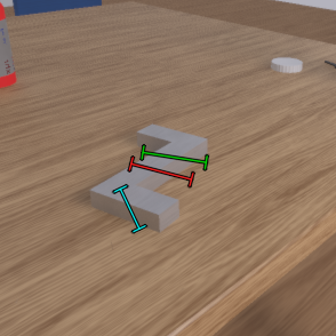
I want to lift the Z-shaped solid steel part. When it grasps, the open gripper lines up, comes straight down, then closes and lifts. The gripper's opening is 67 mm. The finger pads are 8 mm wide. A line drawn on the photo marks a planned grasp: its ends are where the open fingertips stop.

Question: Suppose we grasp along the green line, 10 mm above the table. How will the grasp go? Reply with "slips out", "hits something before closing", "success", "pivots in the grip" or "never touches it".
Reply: pivots in the grip
